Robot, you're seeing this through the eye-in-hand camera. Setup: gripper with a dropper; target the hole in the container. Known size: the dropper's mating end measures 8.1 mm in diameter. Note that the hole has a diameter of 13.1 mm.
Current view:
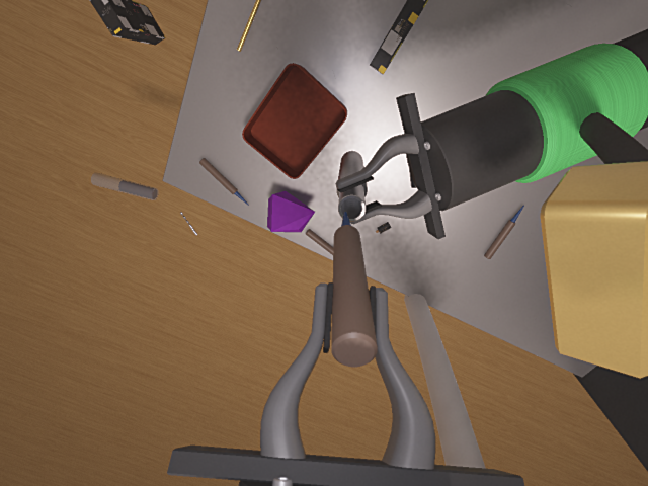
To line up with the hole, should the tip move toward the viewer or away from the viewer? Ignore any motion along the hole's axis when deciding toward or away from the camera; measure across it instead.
Toward
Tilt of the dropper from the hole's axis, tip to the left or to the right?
Left
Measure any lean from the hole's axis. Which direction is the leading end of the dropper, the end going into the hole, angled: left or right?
left
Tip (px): [345, 212]
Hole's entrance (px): [351, 208]
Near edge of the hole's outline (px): [352, 198]
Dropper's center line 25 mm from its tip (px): [346, 230]
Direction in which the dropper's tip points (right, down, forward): [0.04, -0.45, 0.89]
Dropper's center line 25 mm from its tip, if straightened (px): [344, 230]
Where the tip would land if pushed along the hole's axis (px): [345, 210]
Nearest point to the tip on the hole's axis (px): [351, 210]
